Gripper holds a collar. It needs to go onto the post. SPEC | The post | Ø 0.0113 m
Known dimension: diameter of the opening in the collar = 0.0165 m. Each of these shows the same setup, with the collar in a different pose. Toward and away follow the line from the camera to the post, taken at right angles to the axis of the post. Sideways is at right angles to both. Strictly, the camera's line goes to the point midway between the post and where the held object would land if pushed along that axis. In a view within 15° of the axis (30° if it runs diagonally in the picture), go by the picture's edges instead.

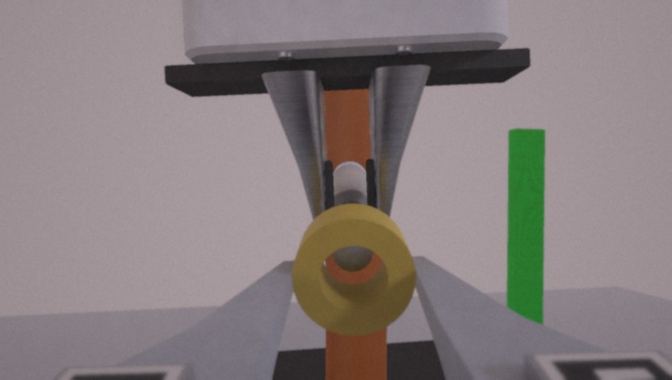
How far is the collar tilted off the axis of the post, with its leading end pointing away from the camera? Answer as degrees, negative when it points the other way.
0.0
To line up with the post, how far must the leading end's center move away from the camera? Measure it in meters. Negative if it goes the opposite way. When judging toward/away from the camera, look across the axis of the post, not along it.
0.0000
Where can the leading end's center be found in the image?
[352, 256]
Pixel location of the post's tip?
[352, 252]

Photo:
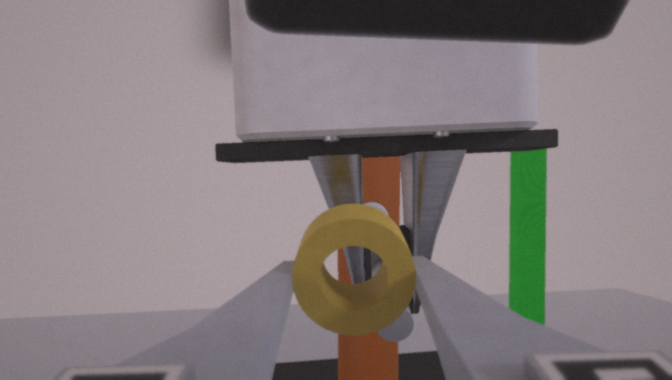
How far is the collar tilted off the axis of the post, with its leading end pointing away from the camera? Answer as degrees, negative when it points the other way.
0.0
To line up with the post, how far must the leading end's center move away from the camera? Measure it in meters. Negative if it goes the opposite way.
0.0259
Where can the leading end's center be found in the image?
[352, 256]
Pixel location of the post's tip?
[394, 324]

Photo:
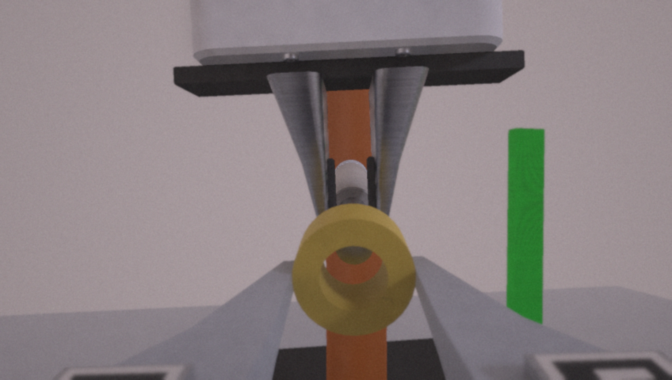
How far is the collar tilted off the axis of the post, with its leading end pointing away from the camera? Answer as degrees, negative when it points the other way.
-0.1
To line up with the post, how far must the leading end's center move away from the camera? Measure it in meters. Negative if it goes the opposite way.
0.0000
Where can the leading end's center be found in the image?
[352, 255]
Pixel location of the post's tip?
[354, 246]

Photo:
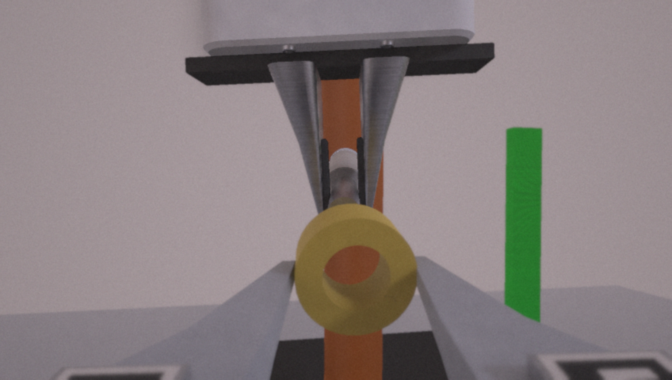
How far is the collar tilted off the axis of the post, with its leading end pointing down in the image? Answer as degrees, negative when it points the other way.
0.5
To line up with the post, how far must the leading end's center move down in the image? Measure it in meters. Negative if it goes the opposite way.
-0.0050
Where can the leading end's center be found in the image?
[349, 256]
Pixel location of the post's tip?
[344, 213]

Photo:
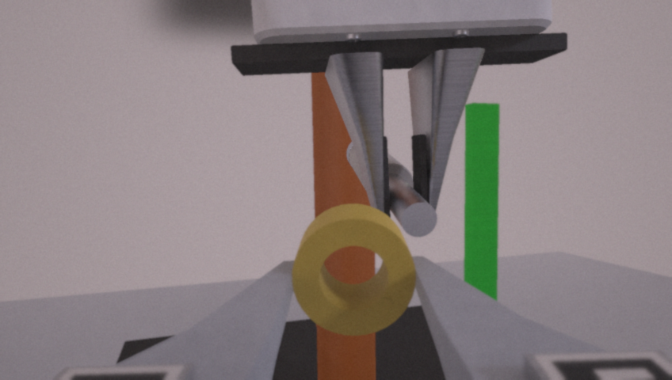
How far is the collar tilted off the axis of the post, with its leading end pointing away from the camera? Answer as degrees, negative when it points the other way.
5.6
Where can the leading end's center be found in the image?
[352, 256]
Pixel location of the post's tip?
[419, 220]

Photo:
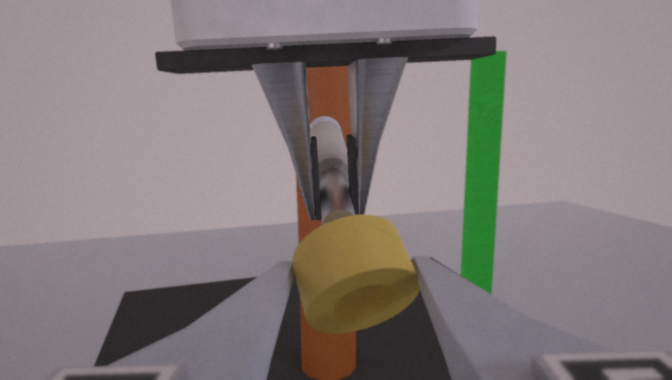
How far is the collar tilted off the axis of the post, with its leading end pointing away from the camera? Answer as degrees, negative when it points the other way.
-27.7
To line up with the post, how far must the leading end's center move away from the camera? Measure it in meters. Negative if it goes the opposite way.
0.0043
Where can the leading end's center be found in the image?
[345, 250]
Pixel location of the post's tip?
[339, 225]

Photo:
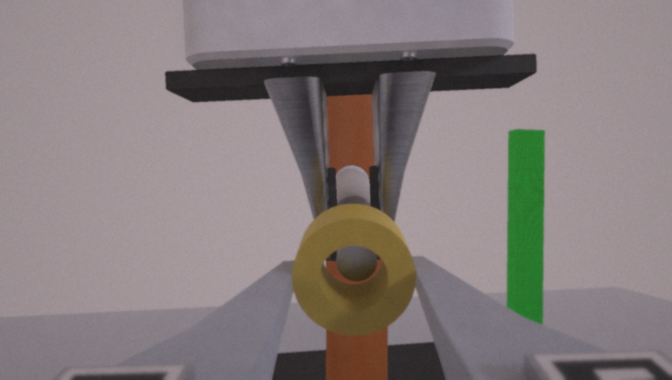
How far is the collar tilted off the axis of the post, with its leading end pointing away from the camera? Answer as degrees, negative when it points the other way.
0.0
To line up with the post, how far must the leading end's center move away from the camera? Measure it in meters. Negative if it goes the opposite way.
0.0019
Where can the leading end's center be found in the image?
[352, 256]
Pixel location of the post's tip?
[356, 262]

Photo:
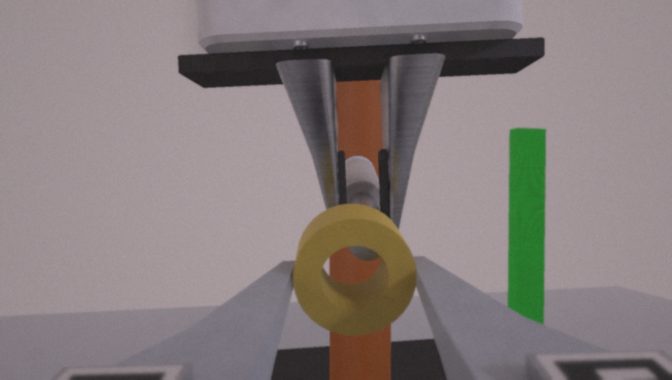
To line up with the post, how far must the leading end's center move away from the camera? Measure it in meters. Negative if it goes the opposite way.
-0.0027
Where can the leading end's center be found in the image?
[351, 256]
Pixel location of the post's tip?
[367, 241]
